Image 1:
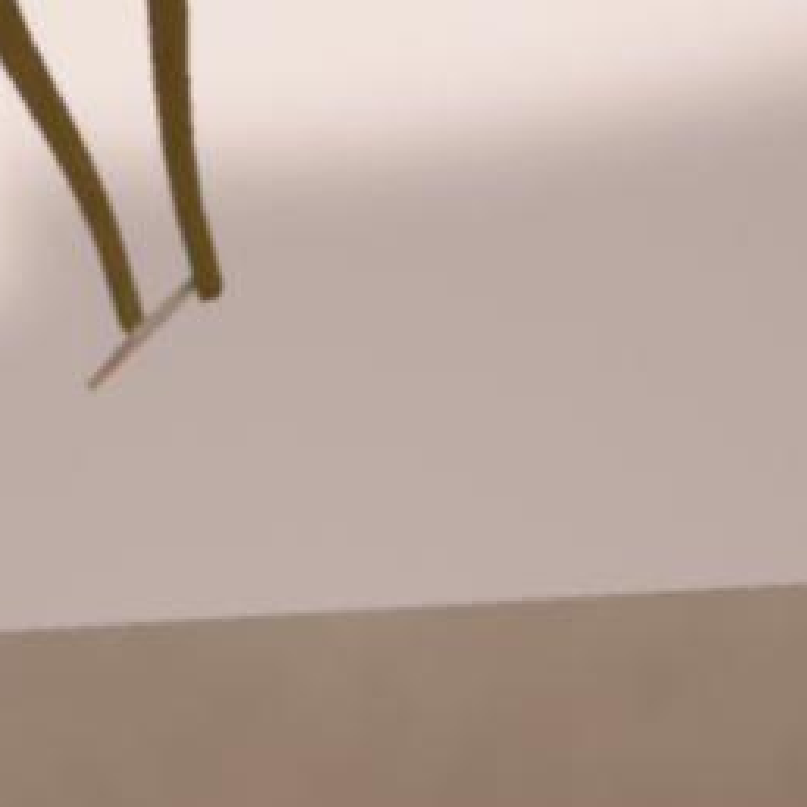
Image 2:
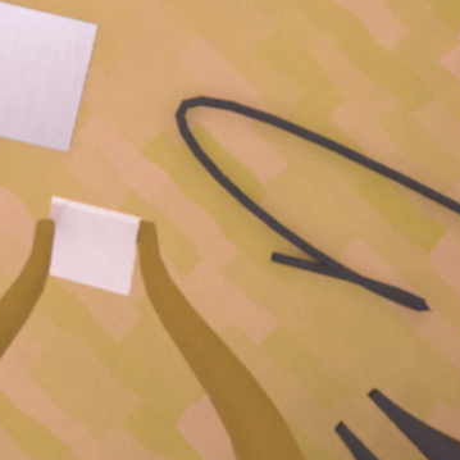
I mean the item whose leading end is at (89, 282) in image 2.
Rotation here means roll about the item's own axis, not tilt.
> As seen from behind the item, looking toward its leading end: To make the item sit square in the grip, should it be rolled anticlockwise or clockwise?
Anticlockwise

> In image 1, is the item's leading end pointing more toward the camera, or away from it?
Toward

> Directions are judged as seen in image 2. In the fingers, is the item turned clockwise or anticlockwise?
Clockwise
